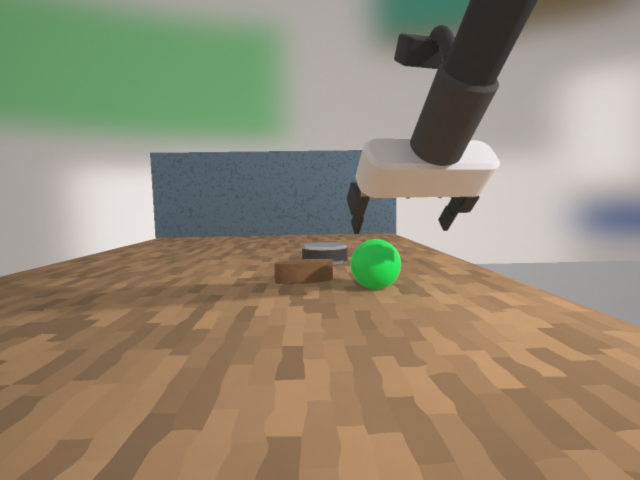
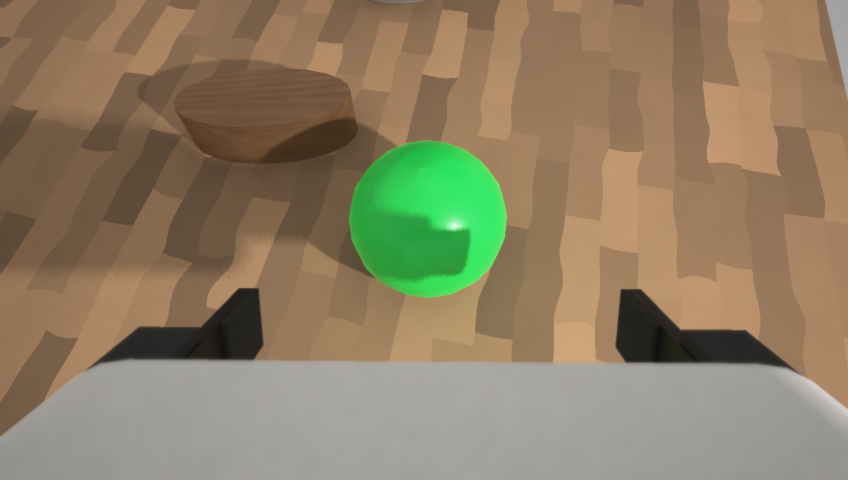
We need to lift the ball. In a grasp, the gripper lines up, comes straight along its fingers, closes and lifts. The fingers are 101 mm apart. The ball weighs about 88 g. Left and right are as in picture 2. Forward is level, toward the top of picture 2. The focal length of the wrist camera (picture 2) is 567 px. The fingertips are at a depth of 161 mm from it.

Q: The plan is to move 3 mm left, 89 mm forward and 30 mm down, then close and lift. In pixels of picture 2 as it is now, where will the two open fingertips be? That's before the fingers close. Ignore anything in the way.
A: (303, 141) and (551, 140)

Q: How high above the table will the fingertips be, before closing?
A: 56 mm

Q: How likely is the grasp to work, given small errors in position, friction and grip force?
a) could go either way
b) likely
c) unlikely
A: c

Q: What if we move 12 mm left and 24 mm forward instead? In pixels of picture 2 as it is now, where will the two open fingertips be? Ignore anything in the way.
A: (234, 244) and (565, 245)

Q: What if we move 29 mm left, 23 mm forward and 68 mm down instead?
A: (244, 326) and (491, 327)

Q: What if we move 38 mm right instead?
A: (394, 315) and (754, 317)

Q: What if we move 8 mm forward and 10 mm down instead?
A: (274, 304) and (603, 305)
